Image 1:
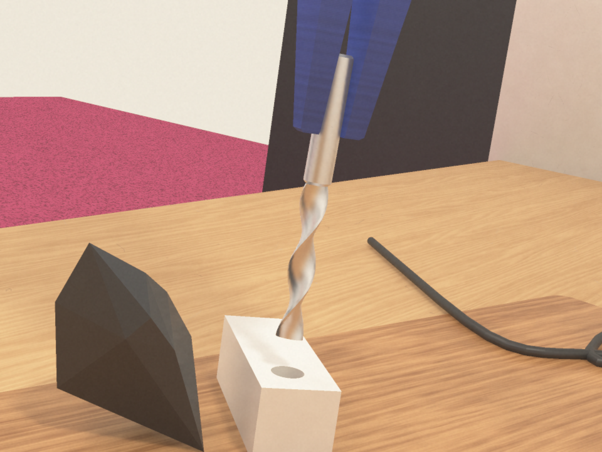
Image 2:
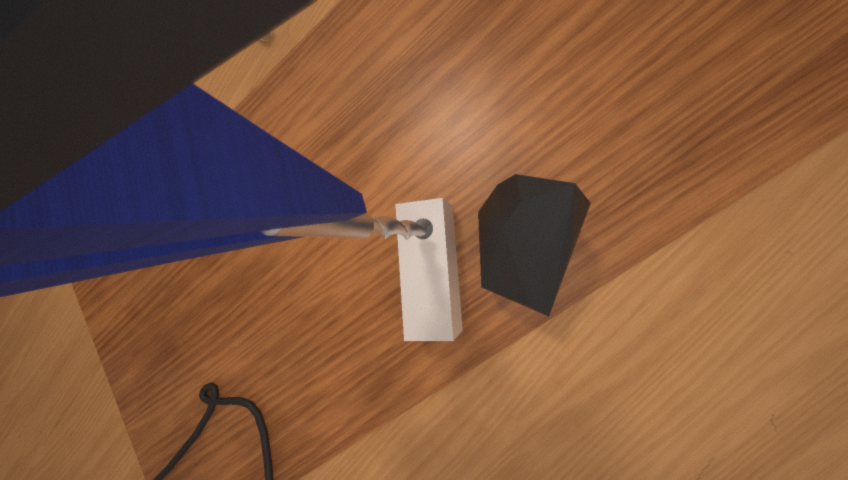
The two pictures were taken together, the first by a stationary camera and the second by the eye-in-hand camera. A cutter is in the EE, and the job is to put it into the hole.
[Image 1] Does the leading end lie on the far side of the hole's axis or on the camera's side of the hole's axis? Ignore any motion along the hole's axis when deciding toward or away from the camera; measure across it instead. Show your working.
Image 1: leading end at (289, 337), hole at (287, 372)
Image 2: leading end at (417, 231), hole at (422, 228)
Let g be the gap along the axis, d the offset away from image 1's camera, and s the offset to the right in image 1
s ≈ -1.1 mm
In image 1 it looks 10.4 mm out along the axis: 0.94 g + 0.34 d = 10.4
In image 2 it looks 1.8 mm across the axis (down is positive): 0.99 d + 0.12 s = 1.8
Solving: g = 10.4 mm, d = 2.0 mm
=> Far side

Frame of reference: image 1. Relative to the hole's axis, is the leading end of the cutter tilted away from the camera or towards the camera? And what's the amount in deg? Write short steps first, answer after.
Leading end at (289, 337)
50 mm back along its center line: (318, 177)
If it were straight, that would be at (312, 178)
The difference has a component of 1.5 px away from the camera
At about 0.55 px/mm, that's 1.5 / 0.55 = 2.7 mm
Its back end leans asin(2.7 / 50) = 3° that way, so its leading end points towards the camera
=> Towards, 3°

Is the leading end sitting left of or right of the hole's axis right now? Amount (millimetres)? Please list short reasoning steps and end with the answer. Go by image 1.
Leading end at (289, 337), hole at (287, 372)
Gap along the axis ≈ 10.4 mm
Pushed straight in, it lands at (284, 369)
Its miss has a component of 3.5 px left
Scale that way ≈ 3.25 px/mm
Offset = 3.5 / 3.25 = 1.1 mm
=> Left, 1.1 mm

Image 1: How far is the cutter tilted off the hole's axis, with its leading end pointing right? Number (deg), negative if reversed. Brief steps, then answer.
Leading end at (289, 337)
50 mm back along its center line: (318, 177)
If it were straight, that would be at (312, 178)
The difference has a component of 5.8 px right
At about 3.36 px/mm, that's 5.8 / 3.36 = 1.7 mm
Its back end leans asin(1.7 / 50) = 2° that way, so its leading end points left
=> -2
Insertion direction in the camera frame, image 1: [-0.14, 0.97, 0.21]
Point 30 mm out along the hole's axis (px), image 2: (400, 221)
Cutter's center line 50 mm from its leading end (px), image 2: (360, 225)
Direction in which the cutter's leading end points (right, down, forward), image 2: [0.34, 0.01, 0.94]
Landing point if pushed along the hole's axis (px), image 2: (424, 233)

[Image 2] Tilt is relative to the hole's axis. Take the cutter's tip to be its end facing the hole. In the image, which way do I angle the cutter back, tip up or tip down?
Tip down

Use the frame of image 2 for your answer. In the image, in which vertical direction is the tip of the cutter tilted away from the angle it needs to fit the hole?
Up

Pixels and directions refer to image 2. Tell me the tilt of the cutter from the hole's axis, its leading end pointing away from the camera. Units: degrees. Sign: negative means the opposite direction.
-2
